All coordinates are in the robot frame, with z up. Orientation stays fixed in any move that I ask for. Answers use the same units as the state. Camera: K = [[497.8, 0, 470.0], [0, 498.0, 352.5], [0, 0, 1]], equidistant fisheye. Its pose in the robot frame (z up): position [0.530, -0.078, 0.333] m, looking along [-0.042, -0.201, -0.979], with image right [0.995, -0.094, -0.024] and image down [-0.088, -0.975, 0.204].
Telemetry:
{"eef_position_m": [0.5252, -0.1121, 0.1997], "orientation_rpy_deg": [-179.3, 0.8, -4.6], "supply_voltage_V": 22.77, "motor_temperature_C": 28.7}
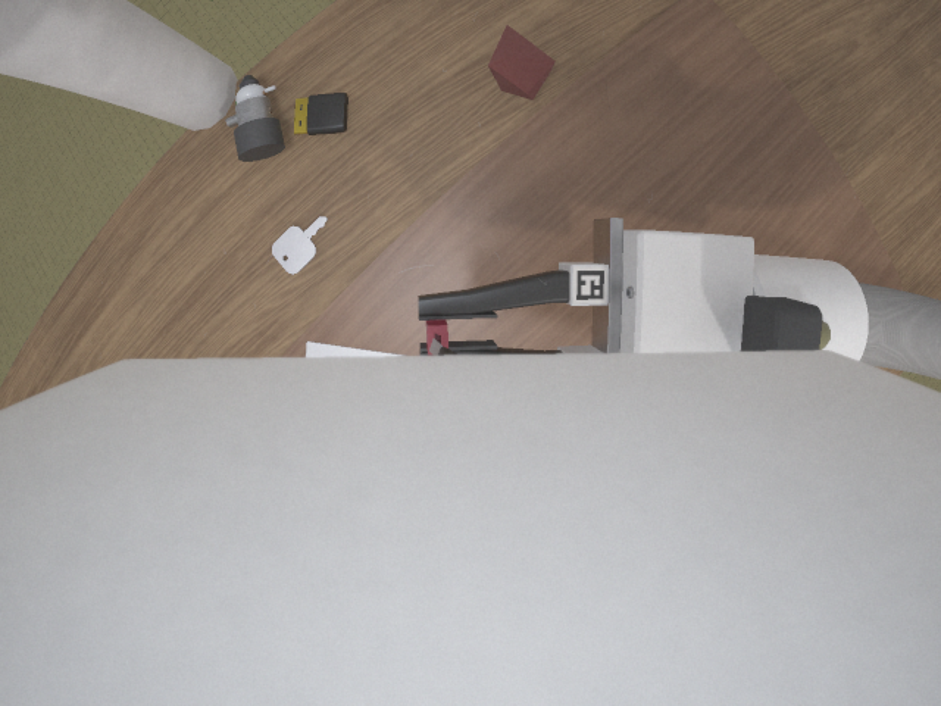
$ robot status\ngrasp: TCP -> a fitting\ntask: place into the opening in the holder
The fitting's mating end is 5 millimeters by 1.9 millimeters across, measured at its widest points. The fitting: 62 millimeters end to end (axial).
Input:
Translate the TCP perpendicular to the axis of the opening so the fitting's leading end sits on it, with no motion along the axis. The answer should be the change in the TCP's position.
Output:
[0.0020, 0.0005, -0.0002]
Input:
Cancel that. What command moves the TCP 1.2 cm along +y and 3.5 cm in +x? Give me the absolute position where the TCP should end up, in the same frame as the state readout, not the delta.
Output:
[0.5602, -0.1001, 0.1997]
